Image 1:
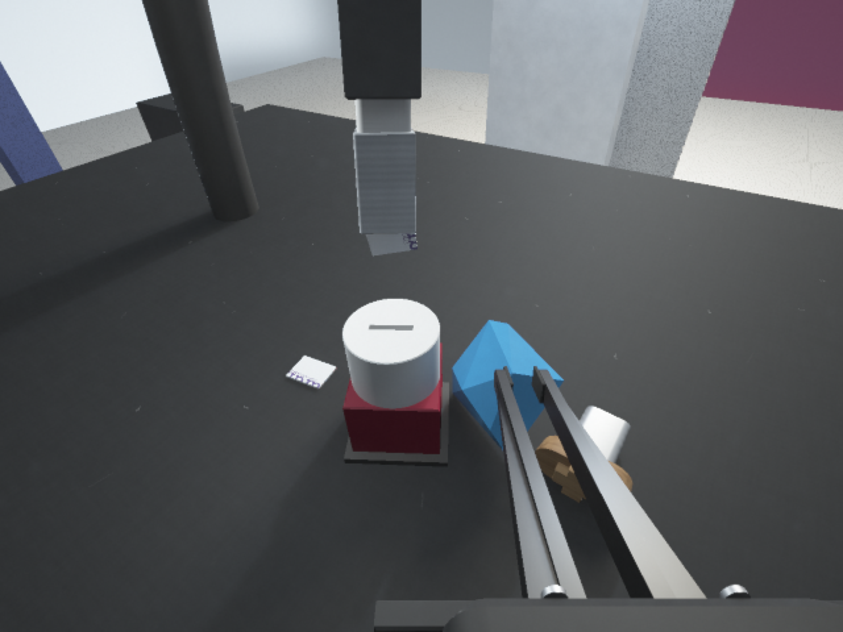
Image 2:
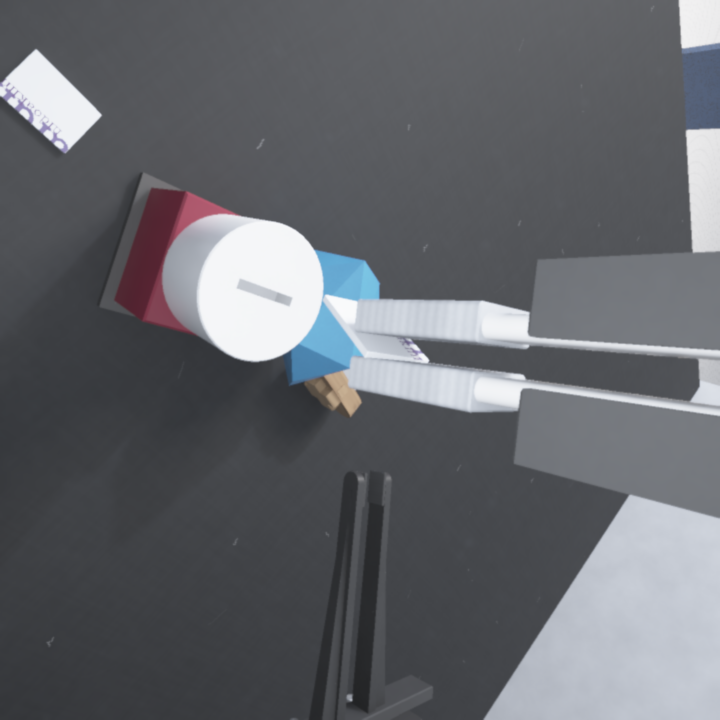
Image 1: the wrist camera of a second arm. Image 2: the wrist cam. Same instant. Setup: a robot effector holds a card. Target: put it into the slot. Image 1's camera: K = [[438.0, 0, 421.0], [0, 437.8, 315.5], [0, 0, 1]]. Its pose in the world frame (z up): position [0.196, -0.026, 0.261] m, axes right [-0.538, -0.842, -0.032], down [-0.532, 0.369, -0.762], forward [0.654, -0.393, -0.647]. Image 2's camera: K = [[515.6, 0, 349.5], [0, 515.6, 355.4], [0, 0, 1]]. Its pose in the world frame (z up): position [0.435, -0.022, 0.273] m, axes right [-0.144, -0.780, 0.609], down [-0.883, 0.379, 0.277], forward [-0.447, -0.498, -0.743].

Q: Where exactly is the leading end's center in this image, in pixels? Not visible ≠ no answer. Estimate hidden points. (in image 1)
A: [394, 251]
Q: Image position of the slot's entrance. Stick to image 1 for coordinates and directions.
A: [390, 327]
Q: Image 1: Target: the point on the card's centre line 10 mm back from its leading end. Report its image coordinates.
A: [392, 239]
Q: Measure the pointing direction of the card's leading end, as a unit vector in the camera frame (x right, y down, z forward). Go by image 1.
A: [0.09, 0.48, 0.87]
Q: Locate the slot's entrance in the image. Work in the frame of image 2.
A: [265, 293]
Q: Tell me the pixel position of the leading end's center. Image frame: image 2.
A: [353, 303]
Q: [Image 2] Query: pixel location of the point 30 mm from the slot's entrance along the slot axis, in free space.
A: [306, 308]
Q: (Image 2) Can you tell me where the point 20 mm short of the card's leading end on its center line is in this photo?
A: [380, 336]
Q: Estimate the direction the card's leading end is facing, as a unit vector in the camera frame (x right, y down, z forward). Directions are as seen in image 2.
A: [-0.42, -0.59, 0.69]
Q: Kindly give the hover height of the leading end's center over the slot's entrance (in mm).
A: 47.7
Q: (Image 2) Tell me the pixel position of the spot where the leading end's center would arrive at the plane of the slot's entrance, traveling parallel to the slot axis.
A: [281, 280]
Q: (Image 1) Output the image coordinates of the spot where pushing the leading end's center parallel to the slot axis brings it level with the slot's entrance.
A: [400, 319]
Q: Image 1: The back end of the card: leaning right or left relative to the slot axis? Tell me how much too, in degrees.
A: 6° left
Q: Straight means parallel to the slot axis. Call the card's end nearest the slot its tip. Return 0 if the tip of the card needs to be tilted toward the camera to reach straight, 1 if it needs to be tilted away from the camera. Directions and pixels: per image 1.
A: 0
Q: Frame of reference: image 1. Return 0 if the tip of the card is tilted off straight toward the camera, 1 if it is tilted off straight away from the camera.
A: 1
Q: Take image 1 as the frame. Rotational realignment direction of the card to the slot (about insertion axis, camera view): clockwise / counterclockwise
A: clockwise
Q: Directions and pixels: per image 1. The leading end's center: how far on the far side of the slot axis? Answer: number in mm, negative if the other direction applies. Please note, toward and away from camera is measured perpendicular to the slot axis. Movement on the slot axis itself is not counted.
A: +6.2
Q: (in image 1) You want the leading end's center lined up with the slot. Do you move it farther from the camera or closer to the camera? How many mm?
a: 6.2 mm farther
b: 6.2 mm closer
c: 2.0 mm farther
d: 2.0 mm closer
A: b
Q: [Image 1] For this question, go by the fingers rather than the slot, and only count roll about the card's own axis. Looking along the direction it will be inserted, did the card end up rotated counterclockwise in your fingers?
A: No
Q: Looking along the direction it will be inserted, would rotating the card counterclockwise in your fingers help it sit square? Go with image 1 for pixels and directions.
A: Yes
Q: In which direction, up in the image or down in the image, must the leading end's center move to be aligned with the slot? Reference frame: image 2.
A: Down
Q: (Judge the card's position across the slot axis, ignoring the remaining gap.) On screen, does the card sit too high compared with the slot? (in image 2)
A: Yes
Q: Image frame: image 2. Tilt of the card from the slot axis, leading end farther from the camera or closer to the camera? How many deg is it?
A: 3° farther
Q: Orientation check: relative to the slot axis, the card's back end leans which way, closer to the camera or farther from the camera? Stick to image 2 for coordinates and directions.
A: Closer
